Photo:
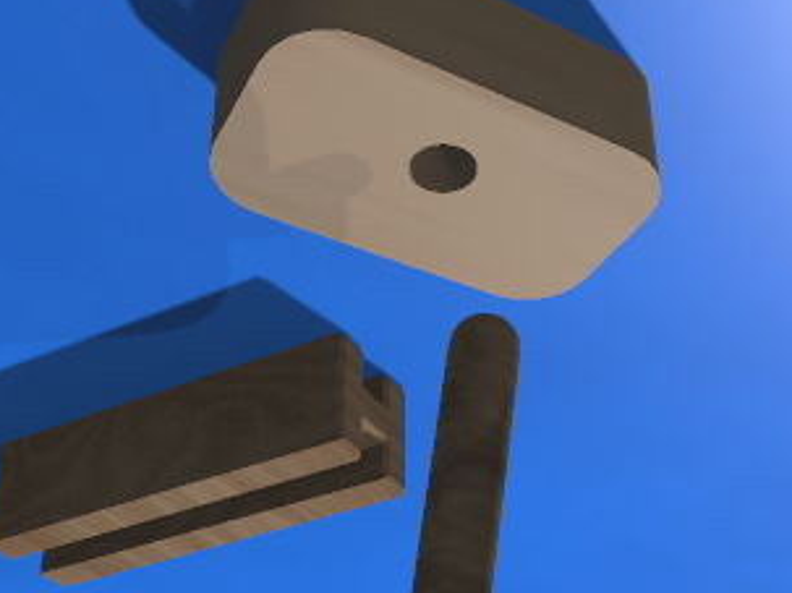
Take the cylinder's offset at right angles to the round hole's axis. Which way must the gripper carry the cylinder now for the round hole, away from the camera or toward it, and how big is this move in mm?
Away from the camera, 6.6 mm.

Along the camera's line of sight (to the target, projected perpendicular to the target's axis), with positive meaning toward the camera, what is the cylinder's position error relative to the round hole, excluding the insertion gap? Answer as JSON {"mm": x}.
{"mm": 6.6}

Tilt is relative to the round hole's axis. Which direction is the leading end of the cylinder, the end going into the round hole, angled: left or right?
right

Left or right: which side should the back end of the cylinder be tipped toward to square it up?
Right

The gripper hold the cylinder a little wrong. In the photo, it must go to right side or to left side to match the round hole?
Left side

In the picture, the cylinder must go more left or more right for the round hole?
More left

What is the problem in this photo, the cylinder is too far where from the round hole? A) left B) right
B
